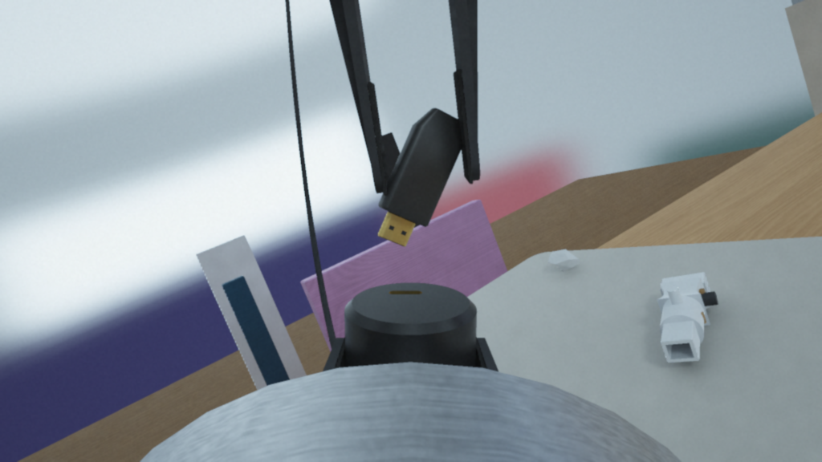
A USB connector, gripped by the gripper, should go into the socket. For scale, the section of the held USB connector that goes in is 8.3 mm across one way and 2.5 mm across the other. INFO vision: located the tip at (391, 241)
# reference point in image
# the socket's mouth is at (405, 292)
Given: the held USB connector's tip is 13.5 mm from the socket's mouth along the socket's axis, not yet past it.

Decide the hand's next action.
Swing the USB connector's tail end 24° to the left and 9° nearer to the camera, pivoting on its tip. Twist it 15° clockwise, as seen from its tail end. Move the USB connector 3.6 mm to the right and 2.1 mm nearer to the camera. Then push it straight in.
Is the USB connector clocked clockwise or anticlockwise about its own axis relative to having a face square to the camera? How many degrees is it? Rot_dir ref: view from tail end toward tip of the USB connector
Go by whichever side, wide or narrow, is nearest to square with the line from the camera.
17° anticlockwise
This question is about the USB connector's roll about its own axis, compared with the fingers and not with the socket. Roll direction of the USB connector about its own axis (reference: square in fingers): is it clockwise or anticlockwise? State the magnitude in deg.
19° anticlockwise
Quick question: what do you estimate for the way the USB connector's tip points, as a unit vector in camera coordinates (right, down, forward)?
[-0.40, 0.92, 0.01]
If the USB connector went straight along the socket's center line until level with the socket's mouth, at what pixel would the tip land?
(391, 290)
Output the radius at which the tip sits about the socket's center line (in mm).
4.2
